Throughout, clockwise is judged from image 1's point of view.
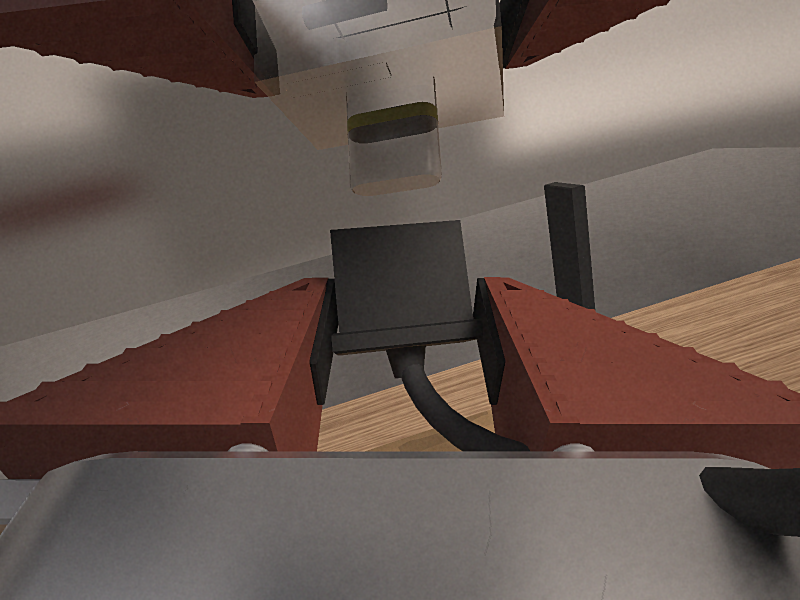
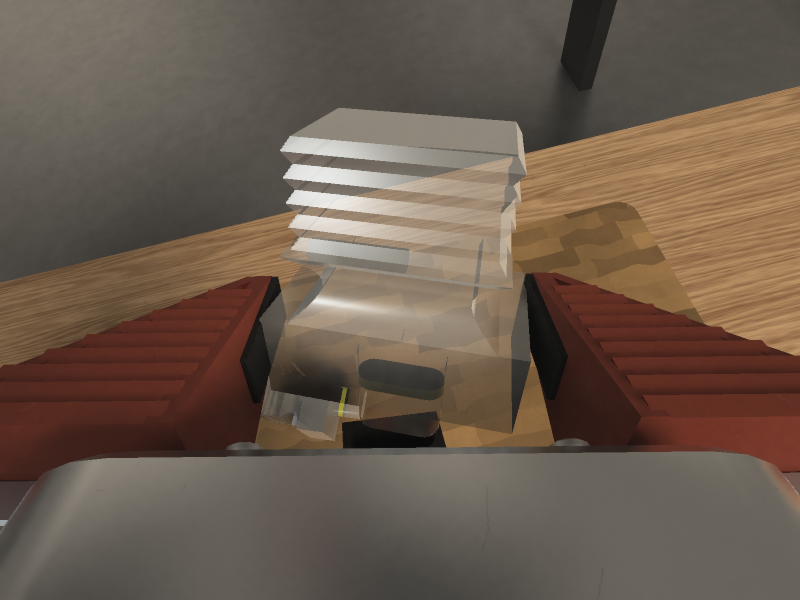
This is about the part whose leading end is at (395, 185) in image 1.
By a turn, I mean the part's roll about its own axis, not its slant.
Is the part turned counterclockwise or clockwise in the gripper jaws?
counterclockwise
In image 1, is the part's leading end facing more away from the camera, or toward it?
toward
